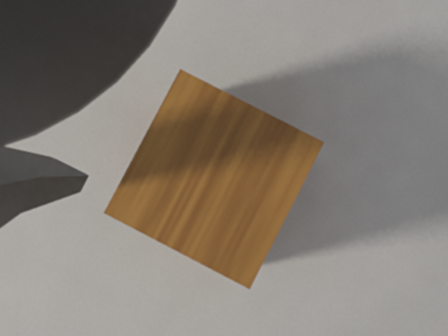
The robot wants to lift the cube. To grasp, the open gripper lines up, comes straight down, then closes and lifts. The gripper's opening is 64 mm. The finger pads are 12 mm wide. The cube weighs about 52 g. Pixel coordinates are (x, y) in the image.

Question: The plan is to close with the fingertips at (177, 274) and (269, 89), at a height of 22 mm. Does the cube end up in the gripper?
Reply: Yes.
